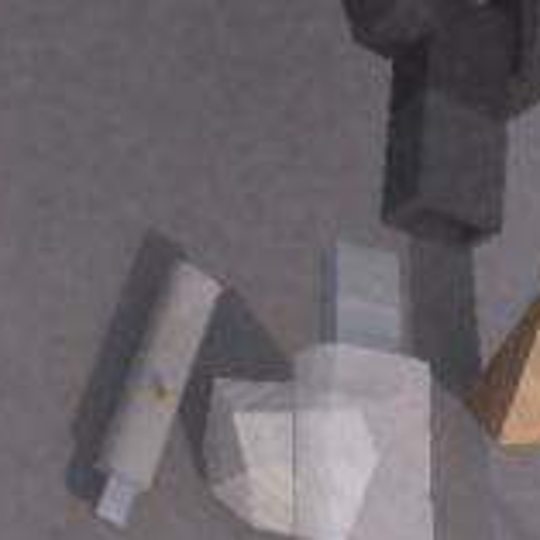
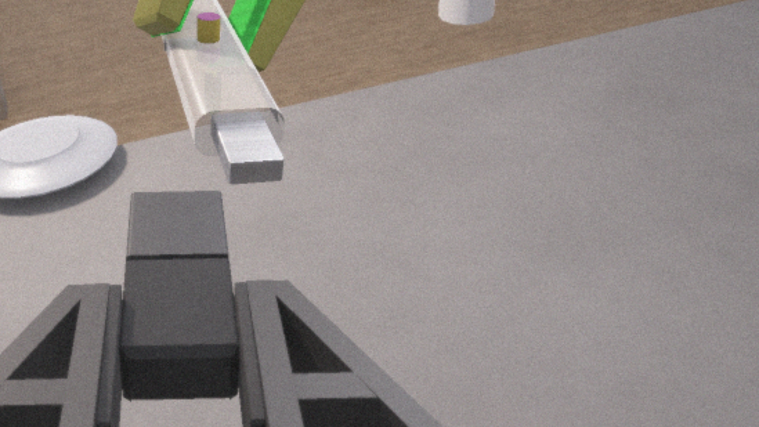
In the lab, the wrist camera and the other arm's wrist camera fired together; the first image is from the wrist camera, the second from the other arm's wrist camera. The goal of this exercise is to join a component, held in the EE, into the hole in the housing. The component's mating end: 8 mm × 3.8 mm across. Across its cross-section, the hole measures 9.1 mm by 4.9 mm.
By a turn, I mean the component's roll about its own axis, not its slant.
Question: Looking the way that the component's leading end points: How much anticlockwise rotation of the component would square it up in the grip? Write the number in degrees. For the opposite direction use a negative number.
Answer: 31
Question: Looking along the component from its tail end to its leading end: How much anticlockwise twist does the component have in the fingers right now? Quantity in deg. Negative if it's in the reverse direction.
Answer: -31
